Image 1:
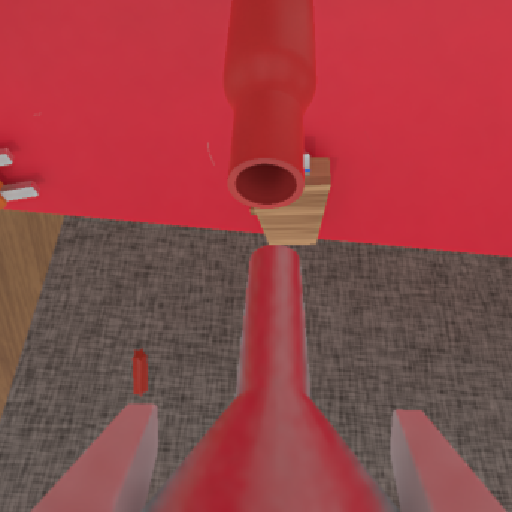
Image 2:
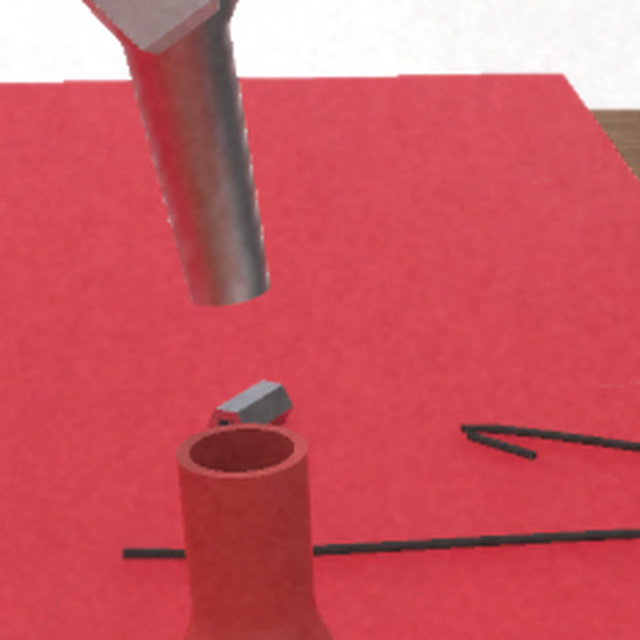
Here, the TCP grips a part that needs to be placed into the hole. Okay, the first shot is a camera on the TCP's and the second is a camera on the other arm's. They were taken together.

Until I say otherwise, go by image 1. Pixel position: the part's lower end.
[274, 262]
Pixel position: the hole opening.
[265, 184]
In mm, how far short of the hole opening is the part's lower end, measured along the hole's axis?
20.6 mm
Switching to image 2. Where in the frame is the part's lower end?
[230, 292]
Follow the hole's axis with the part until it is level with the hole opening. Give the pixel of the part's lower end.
[241, 442]
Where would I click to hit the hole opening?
[242, 449]
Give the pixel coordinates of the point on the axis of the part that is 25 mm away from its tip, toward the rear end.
[187, 86]
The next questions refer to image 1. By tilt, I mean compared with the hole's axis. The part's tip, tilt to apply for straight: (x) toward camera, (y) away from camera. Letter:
x
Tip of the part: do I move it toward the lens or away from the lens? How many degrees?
Toward the lens, 8°
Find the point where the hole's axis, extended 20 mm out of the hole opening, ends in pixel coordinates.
[263, 259]
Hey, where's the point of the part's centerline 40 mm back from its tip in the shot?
[272, 460]
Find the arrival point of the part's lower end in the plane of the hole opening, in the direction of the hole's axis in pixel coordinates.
[276, 185]
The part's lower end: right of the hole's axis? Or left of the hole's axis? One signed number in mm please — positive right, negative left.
2.4
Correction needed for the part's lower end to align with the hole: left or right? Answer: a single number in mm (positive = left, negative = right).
2.4
